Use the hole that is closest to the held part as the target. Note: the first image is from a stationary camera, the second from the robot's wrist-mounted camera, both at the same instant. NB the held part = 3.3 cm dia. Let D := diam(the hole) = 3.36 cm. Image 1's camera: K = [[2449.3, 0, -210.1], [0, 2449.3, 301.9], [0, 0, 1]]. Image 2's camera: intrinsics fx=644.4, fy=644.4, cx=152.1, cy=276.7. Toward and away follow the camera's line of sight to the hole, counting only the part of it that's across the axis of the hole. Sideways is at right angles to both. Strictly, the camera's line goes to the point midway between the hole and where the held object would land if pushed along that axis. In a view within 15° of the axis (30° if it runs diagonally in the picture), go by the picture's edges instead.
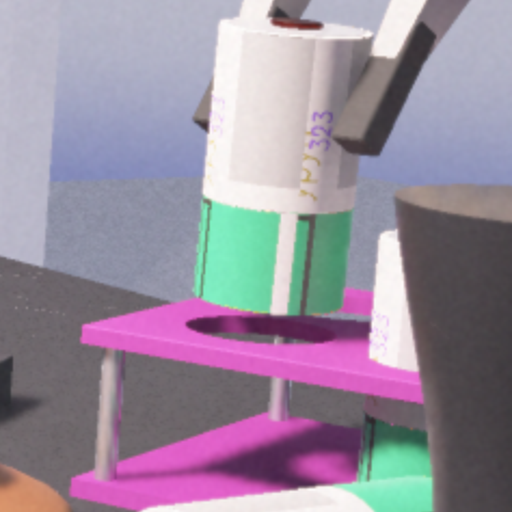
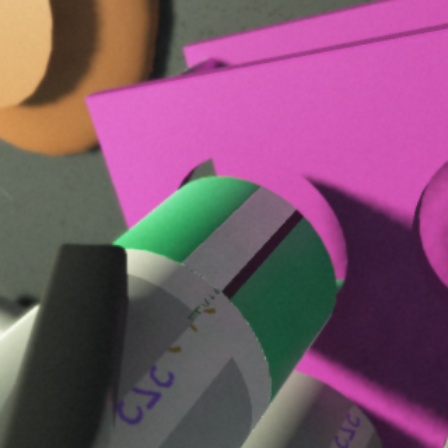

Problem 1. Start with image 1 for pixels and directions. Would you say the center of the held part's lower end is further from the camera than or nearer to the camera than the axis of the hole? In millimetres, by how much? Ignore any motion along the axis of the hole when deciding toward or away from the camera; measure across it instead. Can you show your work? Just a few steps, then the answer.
Image 1: tip at (267, 299), hole at (260, 329)
Image 2: tip at (242, 265), hole at (252, 243)
Let g be the gap along the axis, d the offset away from image 1's camera, and s the offset to the right in image 1
s ≈ 1.0 mm
In image 1 it looks 6.9 mm out along the axis: 0.98 g + 0.18 d = 6.9
In image 2 it looks 3.8 mm out along the axis: 0.64 g - 0.74 d + 0.19 s = 3.8
Solving: g = 6.8 mm, d = 1.0 mm
So: Further, 1.0 mm
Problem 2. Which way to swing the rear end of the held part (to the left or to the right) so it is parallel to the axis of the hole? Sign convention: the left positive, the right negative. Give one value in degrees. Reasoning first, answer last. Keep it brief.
Tip at (267, 299)
50 mm back along its center line: (291, 77)
If it were straight, that would be at (286, 75)
The difference has a component of 4.5 px to the right
At about 4.65 px/mm, that's 4.5 / 4.65 = 1.0 mm
Its rear end leans asin(1.0 / 50) = 1° that way, so its tip points to the left
So: 1
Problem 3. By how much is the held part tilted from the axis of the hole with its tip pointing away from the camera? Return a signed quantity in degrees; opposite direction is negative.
3
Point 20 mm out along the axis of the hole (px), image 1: (268, 241)
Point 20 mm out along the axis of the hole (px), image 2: (194, 304)
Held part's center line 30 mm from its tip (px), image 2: (138, 378)
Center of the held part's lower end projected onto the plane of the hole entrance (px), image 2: (260, 246)
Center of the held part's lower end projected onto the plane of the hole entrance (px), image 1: (265, 329)
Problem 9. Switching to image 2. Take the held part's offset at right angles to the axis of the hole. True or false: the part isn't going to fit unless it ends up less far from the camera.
False
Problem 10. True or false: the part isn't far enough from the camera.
True
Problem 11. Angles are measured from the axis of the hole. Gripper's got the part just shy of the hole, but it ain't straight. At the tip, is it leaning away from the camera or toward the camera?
Toward
